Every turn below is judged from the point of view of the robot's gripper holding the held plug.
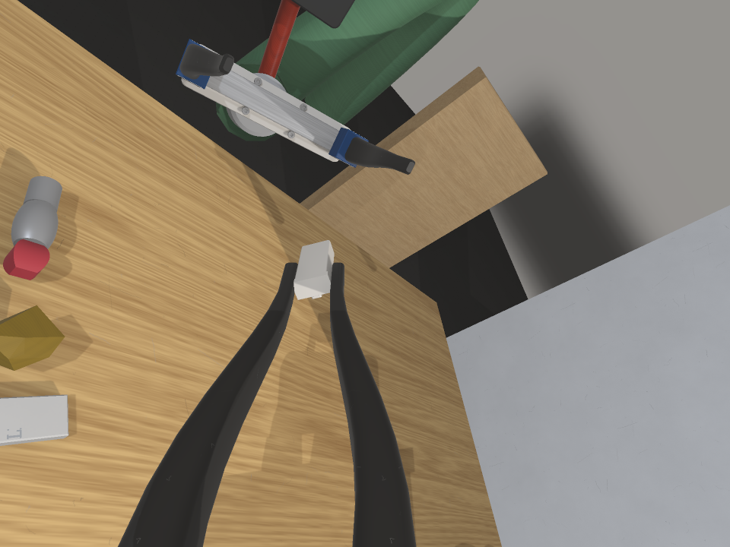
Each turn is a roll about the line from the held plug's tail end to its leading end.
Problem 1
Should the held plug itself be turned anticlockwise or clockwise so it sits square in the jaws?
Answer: Clockwise
